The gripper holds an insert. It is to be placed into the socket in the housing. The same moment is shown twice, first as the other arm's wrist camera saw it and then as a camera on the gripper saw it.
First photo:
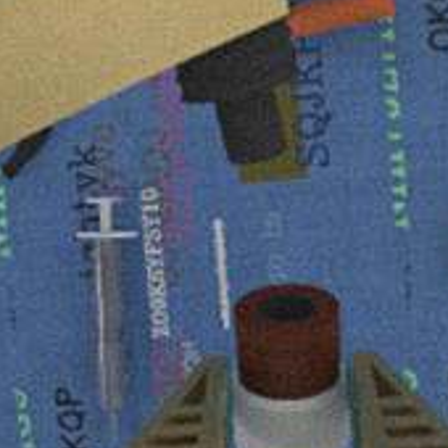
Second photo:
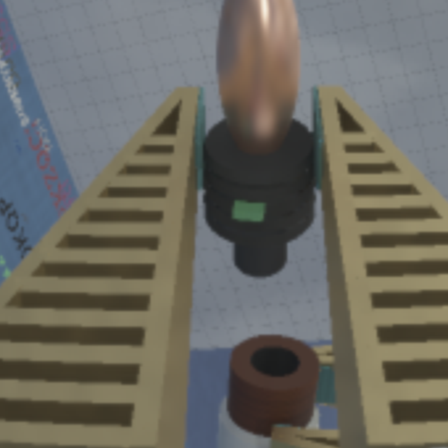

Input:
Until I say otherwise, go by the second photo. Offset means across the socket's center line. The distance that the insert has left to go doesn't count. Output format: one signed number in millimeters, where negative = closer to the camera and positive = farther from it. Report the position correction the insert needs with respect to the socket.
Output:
3.4
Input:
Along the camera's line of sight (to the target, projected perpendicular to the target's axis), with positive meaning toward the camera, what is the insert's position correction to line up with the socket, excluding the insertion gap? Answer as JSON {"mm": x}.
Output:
{"mm": -3.4}
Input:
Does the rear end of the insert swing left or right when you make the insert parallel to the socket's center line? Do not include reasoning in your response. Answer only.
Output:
right
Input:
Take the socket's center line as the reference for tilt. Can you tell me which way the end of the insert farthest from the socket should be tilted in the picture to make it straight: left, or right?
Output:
Right
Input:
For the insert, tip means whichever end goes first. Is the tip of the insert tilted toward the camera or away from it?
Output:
away
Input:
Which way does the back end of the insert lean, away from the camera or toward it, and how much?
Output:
Toward the camera, 10.2 degrees.
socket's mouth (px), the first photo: (286, 307)
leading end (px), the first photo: (258, 155)
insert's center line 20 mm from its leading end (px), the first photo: (231, 44)
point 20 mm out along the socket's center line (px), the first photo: (282, 205)
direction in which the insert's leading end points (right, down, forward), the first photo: [0.23, 0.88, 0.42]
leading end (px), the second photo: (260, 260)
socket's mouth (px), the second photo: (275, 361)
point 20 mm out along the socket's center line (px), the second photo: (282, 285)
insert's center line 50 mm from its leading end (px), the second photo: (258, 39)
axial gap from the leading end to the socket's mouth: 27.8 mm
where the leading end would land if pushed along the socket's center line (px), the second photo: (250, 368)
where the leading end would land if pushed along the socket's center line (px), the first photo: (265, 296)
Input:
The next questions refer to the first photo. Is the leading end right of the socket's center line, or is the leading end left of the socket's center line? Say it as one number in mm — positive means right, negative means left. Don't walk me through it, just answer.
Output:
-3.8
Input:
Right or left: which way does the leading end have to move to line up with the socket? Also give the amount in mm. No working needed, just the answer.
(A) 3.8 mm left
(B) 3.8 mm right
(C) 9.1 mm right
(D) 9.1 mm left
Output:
B
